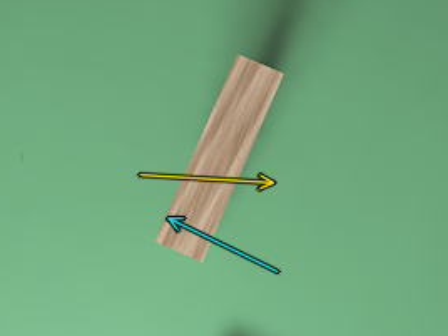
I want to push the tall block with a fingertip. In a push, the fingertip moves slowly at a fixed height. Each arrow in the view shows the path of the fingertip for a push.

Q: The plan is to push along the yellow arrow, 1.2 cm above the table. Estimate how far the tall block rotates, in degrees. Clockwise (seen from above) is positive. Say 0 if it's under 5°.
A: -78
